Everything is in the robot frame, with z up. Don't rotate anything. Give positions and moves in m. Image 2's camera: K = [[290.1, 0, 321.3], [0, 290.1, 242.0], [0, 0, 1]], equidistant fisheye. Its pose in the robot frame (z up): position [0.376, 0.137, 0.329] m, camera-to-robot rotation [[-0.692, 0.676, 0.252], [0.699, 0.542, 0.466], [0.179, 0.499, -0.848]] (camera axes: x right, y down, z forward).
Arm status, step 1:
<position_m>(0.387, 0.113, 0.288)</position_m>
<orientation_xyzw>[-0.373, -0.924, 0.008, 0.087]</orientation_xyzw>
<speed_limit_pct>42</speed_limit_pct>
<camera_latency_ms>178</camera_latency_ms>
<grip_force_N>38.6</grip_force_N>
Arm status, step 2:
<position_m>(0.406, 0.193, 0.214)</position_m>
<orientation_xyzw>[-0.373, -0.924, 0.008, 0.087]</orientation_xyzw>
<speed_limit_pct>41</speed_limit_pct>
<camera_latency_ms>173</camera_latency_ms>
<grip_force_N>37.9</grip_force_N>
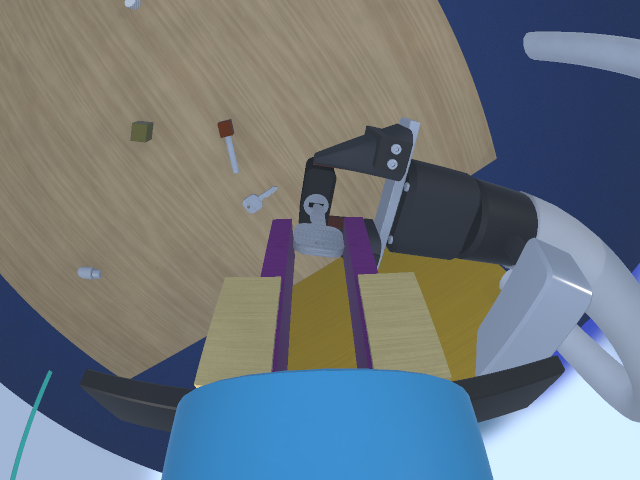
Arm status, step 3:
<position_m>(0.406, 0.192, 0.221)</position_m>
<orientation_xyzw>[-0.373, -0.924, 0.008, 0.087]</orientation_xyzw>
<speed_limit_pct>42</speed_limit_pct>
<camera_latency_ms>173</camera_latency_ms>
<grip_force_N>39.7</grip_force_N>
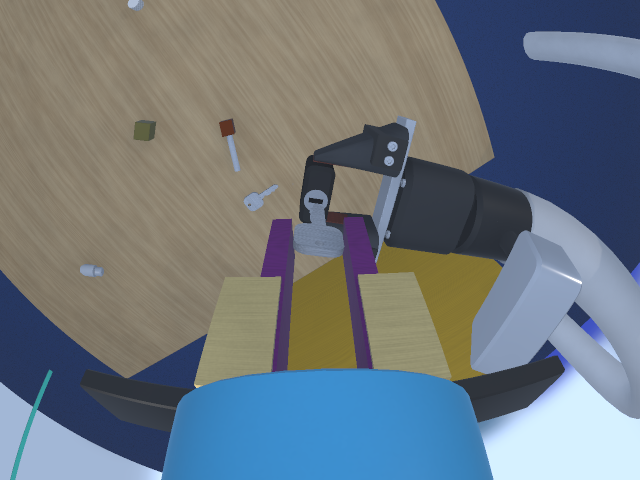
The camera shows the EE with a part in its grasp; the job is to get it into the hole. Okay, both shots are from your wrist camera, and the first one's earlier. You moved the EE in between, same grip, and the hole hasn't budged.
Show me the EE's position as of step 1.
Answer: (0.387, 0.113, 0.288)
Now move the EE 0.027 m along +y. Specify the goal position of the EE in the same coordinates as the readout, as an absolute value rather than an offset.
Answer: (0.406, 0.219, 0.221)
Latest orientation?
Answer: [-0.373, -0.924, 0.008, 0.087]
